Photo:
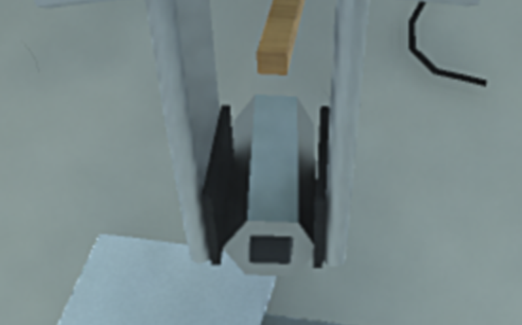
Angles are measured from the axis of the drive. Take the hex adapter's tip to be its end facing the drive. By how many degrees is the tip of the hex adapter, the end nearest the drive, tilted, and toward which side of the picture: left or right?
6° to the left
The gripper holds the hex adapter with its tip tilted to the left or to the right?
The tip is tilted to the left.
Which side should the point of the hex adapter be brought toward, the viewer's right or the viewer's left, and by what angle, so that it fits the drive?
The viewer's right, 6°
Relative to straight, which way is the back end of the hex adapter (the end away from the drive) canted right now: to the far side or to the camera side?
Camera side
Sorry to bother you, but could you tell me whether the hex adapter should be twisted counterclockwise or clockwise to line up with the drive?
Counterclockwise
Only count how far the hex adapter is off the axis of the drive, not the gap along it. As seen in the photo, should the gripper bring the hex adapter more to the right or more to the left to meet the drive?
It should bring it more to the left.
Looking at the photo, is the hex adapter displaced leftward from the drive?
No
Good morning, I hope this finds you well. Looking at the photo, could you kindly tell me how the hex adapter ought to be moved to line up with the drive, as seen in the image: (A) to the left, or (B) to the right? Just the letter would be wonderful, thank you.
A
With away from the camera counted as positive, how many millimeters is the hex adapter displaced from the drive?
-3 mm
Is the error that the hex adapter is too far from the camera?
No
